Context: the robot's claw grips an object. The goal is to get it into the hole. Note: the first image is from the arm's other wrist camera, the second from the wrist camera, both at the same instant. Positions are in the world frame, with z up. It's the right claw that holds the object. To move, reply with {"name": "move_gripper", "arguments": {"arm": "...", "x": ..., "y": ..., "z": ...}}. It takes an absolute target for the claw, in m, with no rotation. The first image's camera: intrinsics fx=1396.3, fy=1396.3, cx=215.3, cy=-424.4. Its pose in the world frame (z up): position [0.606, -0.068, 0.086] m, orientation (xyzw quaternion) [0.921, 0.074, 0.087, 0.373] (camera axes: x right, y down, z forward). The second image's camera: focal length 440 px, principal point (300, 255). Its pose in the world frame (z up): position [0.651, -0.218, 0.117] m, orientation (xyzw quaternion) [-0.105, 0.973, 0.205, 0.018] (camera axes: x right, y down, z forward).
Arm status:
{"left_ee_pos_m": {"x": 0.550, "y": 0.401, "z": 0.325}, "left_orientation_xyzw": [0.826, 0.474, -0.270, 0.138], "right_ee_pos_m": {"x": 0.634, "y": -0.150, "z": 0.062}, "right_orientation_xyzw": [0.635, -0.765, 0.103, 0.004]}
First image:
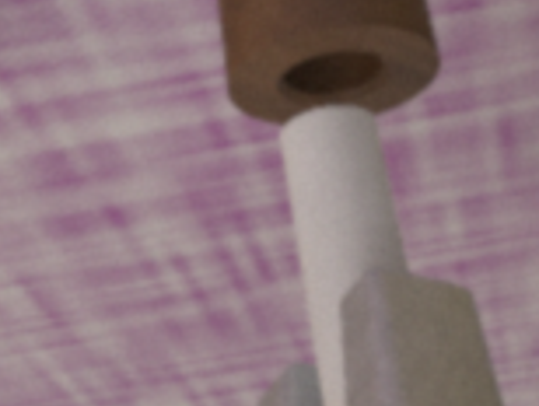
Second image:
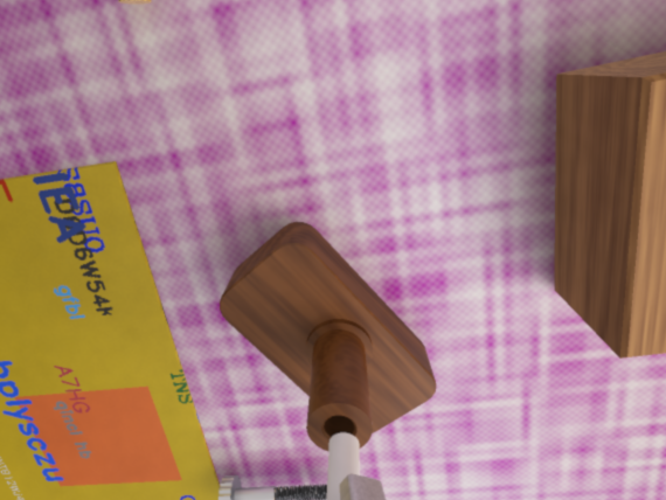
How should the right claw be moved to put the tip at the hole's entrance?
{"name": "move_gripper", "arguments": {"arm": "right", "x": 0.635, "y": -0.150, "z": 0.059}}
